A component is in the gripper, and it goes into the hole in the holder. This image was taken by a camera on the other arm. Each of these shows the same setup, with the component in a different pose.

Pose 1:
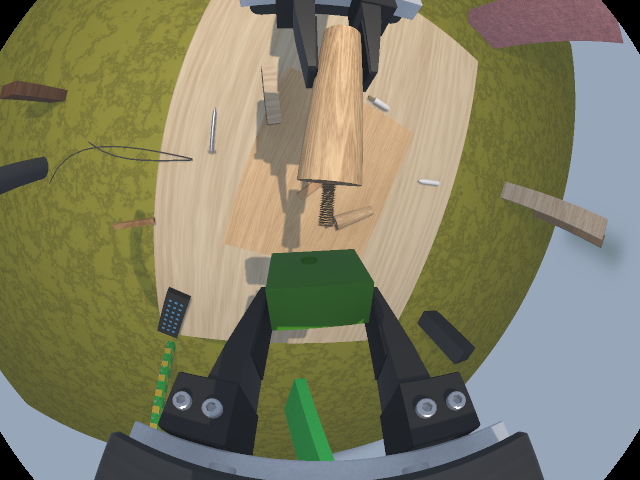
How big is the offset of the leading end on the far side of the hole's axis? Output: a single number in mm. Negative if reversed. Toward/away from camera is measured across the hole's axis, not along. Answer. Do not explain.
0.7

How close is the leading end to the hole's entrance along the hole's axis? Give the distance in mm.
13.8 mm

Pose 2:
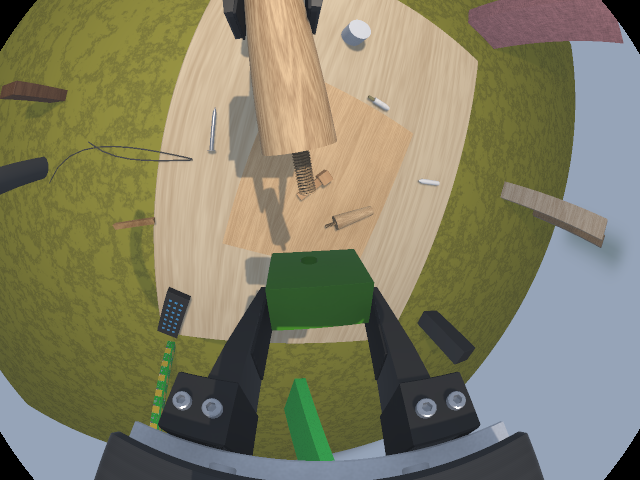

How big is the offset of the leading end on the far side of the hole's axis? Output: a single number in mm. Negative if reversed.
-3.5

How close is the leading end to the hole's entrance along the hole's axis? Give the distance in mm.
27.2 mm

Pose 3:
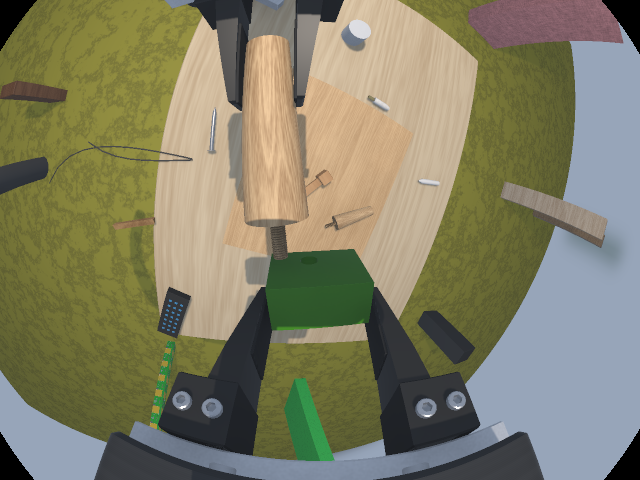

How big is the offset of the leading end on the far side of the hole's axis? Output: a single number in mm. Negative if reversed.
1.7

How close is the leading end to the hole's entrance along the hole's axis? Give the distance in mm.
1.4 mm

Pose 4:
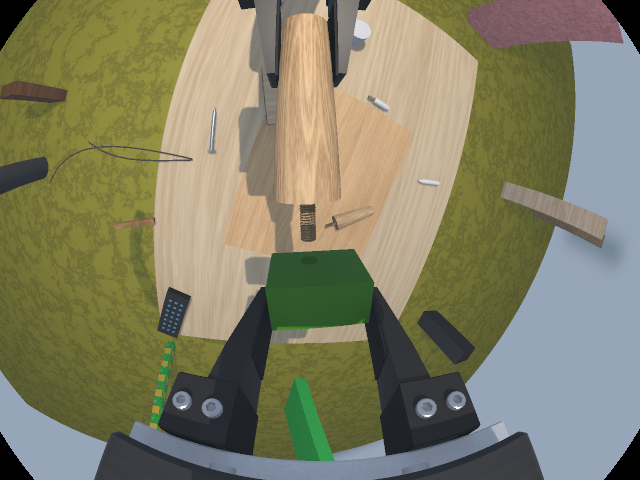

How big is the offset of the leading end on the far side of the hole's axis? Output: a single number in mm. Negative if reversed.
0.0

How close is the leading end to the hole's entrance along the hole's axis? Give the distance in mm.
8.8 mm

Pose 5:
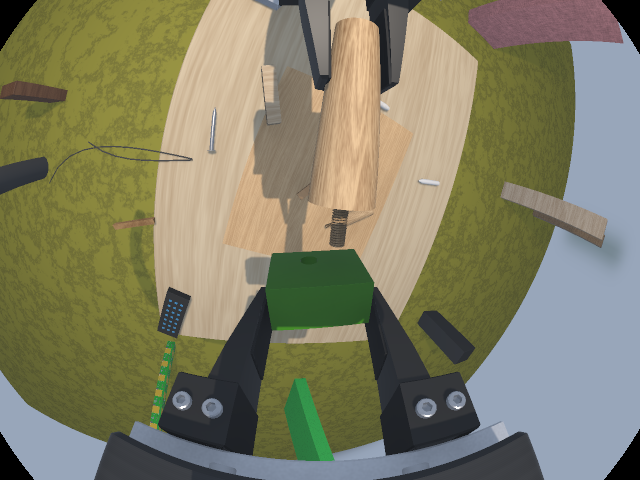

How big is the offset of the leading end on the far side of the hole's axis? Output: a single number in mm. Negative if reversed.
-1.5

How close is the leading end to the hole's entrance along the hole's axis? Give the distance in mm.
7.1 mm

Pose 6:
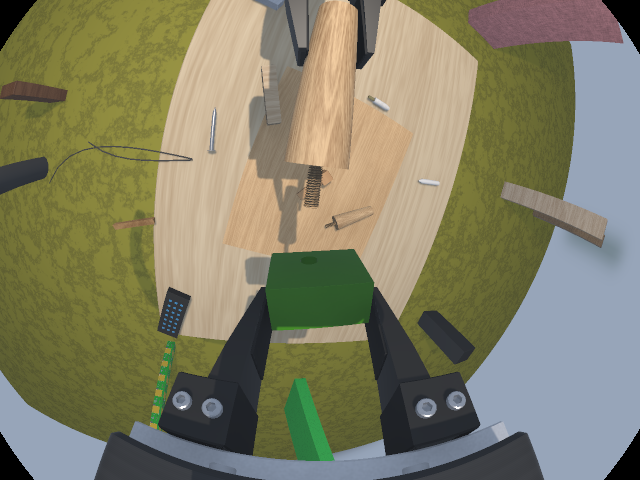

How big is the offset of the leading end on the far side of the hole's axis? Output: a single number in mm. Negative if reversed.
4.6

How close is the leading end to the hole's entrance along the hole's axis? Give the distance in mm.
20.2 mm

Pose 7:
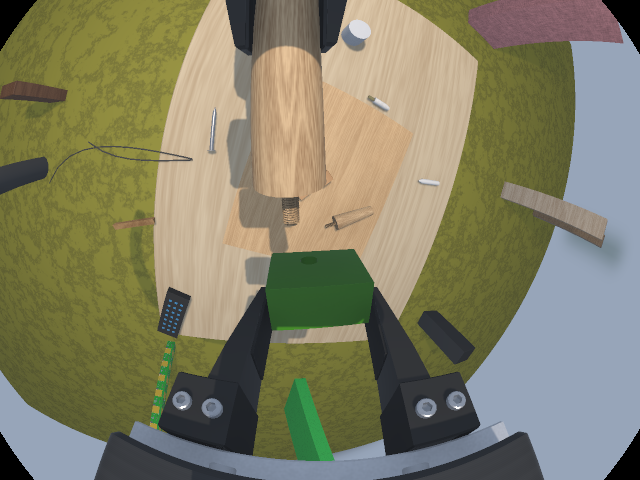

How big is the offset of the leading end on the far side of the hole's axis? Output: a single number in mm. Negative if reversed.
-0.9

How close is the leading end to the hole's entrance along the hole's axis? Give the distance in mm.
16.1 mm

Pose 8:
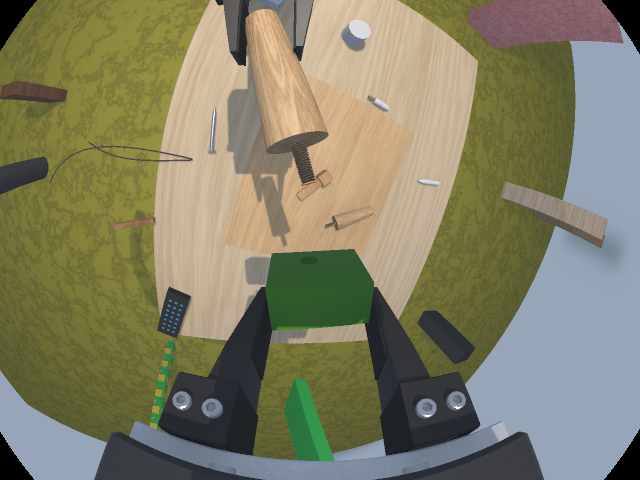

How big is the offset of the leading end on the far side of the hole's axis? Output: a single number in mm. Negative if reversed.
4.2

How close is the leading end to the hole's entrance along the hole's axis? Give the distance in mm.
29.1 mm
